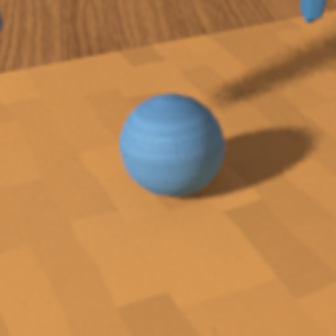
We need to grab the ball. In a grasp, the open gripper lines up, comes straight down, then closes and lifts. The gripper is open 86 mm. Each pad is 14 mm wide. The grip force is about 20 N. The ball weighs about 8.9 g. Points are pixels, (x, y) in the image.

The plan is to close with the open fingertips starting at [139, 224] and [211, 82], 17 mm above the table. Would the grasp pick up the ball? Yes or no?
Yes
